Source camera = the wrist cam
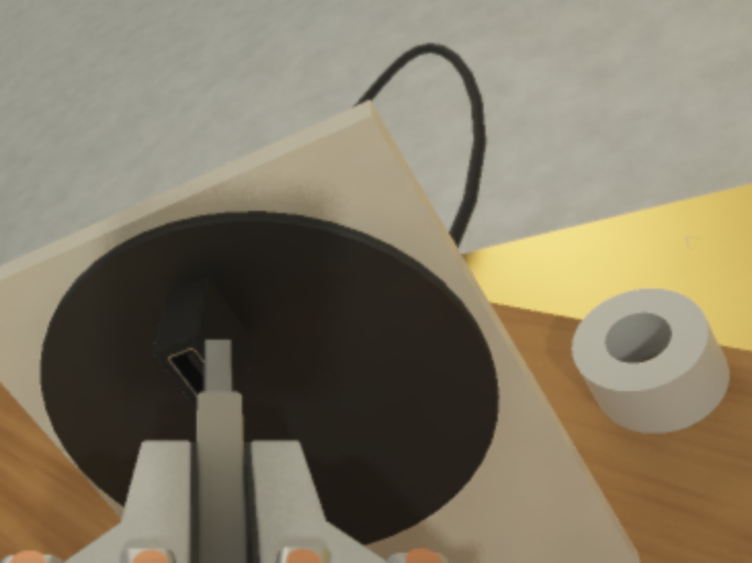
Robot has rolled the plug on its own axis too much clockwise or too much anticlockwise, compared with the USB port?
clockwise
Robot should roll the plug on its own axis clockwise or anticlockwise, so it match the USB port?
anticlockwise
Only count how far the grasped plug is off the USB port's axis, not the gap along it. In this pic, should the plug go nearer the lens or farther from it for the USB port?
Farther
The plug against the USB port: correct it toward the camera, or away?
away
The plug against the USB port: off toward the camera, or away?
toward the camera
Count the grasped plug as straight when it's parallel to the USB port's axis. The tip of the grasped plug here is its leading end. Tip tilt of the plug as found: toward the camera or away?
As found, the tip is tilted 9° toward the camera.
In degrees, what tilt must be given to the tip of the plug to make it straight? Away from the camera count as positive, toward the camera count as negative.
+9°
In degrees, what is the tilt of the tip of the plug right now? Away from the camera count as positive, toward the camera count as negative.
-9°
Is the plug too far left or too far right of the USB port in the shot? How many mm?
Right, 2.7 mm
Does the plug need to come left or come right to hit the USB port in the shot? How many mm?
Left, 2.7 mm
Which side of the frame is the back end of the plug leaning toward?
Right
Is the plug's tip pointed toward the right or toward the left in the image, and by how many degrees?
Toward the left, 8°
